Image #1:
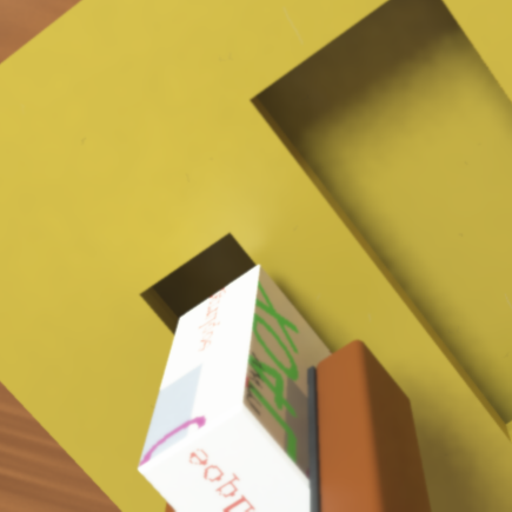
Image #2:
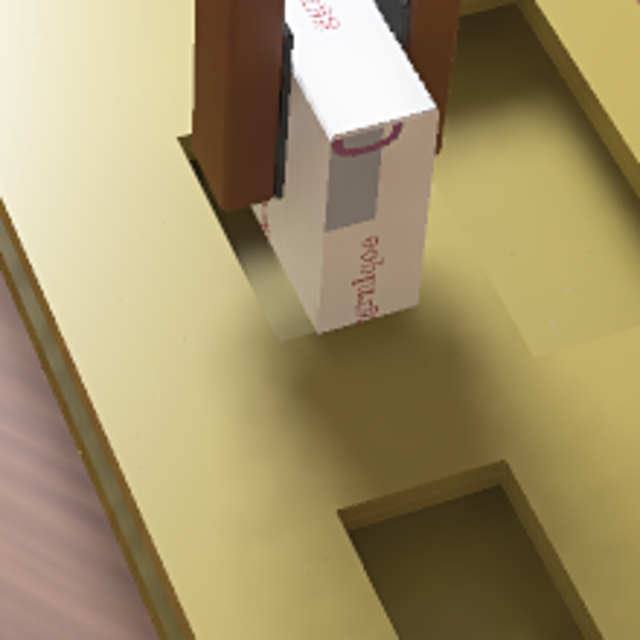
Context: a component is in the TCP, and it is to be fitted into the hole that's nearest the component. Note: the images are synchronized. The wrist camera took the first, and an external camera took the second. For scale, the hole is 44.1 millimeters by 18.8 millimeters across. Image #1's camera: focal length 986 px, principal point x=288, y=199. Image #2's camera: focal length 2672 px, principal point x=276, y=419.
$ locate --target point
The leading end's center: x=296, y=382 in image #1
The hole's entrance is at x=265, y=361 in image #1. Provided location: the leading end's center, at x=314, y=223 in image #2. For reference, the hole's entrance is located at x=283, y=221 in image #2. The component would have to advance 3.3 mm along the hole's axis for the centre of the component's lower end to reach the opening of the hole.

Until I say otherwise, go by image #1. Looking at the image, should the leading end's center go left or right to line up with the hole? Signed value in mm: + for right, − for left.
-5
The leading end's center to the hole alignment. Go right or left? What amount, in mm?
Left, 5 mm
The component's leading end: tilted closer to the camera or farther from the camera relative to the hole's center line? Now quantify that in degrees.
0 deg
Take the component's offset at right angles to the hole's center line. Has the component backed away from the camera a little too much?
Yes
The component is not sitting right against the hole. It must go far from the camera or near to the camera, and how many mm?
Near to the camera, by 2 mm.
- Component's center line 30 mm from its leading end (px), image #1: x=293, y=495
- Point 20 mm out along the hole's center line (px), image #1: x=259, y=428
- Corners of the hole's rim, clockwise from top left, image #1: x=139, y=294, x=229, y=232, x=386, y=426, x=297, y=479
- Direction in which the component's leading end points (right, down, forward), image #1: [0.02, -0.34, 0.94]
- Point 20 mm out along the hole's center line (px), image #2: x=288, y=130
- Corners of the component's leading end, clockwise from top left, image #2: x=221, y=143, x=310, y=120, x=412, y=305, x=319, y=332
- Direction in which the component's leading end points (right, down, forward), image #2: [-0.03, 0.61, 0.79]
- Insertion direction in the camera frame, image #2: [-0.03, 0.61, 0.79]
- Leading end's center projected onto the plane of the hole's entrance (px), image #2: x=313, y=237
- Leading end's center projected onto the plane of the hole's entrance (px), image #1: x=296, y=372
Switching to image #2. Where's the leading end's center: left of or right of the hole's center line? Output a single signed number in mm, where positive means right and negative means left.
5
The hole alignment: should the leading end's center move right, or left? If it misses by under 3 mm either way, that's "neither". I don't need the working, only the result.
Left
